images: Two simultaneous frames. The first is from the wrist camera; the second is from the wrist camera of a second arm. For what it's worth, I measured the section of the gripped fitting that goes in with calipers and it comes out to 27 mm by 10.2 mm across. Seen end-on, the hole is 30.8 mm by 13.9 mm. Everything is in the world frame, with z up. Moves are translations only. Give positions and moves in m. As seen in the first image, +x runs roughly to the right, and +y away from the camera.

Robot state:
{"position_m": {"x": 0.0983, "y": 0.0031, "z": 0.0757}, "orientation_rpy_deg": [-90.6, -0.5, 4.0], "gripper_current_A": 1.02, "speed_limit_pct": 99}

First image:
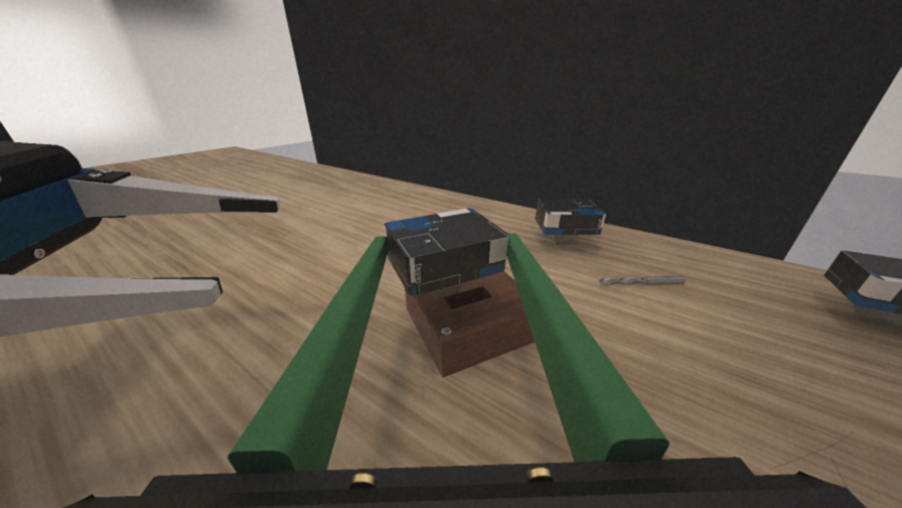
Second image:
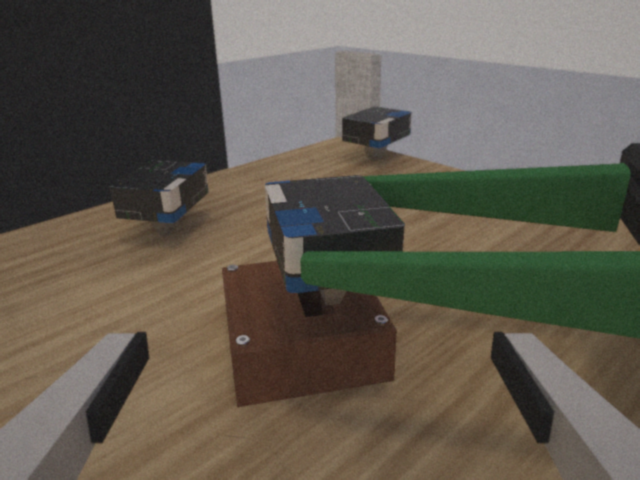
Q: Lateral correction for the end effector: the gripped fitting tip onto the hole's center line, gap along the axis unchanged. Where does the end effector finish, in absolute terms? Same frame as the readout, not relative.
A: {"x": 0.1132, "y": 0.0144, "z": 0.0757}
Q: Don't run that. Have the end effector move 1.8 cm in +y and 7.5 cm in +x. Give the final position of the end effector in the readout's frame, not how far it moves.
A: {"x": 0.1733, "y": 0.0211, "z": 0.0757}
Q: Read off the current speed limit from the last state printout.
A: 99%
